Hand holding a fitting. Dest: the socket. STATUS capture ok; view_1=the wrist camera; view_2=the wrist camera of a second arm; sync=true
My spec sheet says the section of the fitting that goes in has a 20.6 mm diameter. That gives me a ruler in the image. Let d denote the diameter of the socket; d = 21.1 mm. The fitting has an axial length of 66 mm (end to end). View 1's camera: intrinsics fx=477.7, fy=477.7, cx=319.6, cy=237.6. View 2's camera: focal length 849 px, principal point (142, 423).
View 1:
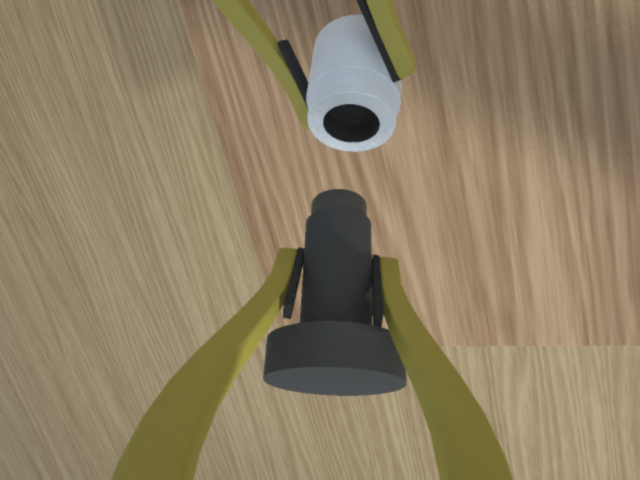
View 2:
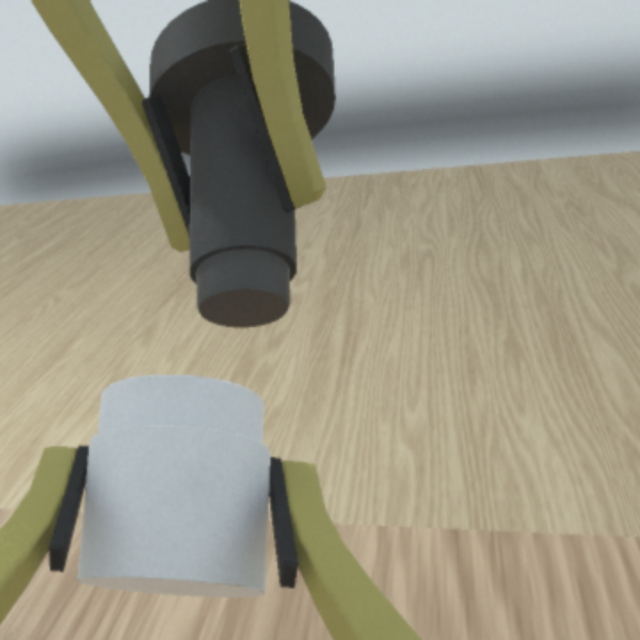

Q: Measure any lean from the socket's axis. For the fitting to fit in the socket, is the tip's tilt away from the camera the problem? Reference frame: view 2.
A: No
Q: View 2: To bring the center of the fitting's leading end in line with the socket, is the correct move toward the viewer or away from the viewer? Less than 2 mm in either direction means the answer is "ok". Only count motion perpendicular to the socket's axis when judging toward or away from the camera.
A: Toward
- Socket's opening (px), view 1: (351, 124)
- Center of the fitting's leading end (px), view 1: (339, 203)
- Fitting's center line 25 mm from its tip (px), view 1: (337, 264)
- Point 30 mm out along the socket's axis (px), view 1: (344, 192)
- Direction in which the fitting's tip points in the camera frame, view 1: [0.04, -0.88, 0.47]
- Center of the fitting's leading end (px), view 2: (243, 309)
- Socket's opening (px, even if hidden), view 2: (182, 400)
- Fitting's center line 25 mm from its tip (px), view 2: (242, 210)
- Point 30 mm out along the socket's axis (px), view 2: (190, 264)
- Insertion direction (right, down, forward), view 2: [-0.07, 0.96, -0.27]
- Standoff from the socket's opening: 24.9 mm
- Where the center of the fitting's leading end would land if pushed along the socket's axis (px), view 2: (238, 418)
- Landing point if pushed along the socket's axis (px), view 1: (344, 150)
